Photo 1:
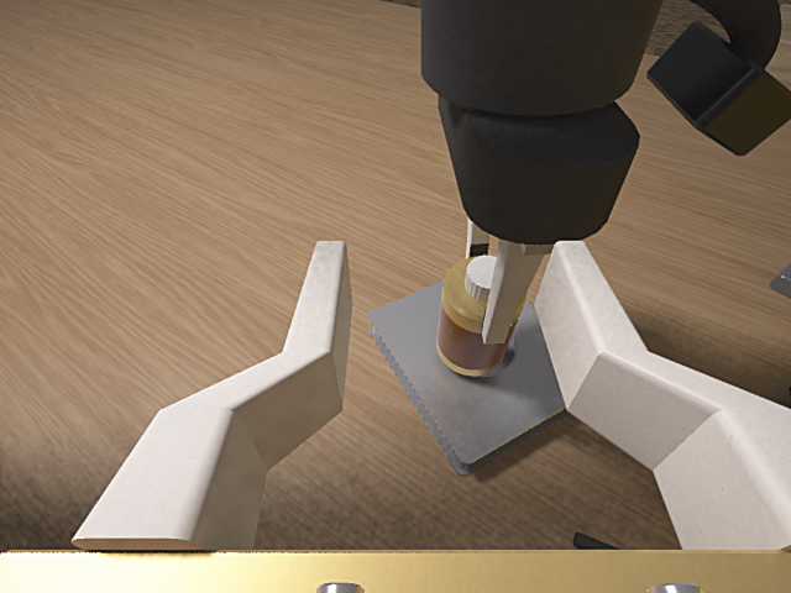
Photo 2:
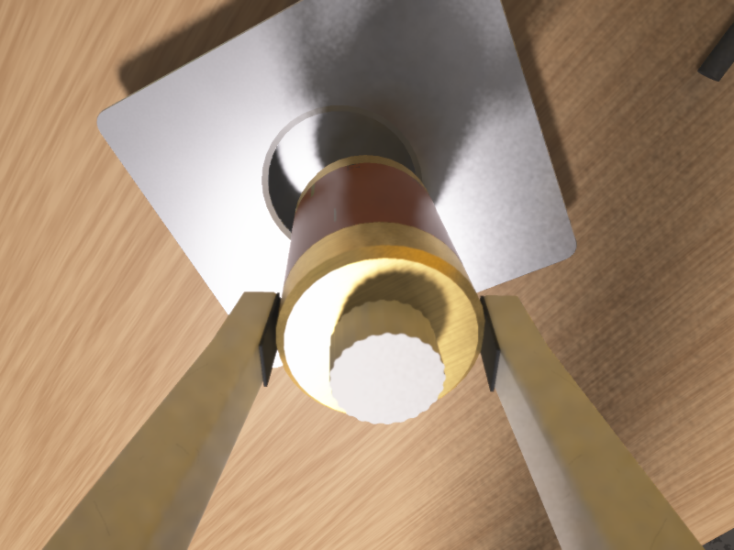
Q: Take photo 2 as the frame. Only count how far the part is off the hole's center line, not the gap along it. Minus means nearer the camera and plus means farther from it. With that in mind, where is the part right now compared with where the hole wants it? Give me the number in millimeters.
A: +7.3 mm
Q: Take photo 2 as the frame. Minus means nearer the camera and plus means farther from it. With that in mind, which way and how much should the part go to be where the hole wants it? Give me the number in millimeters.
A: -7.3 mm
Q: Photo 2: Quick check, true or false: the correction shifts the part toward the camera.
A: True
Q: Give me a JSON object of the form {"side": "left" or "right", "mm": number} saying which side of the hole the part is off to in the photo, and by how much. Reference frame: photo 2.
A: {"side": "right", "mm": 9.2}
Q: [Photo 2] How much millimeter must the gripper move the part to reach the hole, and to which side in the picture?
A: 9.2 mm to the left
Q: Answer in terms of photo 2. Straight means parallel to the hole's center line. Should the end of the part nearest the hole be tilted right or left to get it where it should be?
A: right
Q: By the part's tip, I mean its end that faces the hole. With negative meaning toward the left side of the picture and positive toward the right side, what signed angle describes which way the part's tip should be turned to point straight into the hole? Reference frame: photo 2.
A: +5°
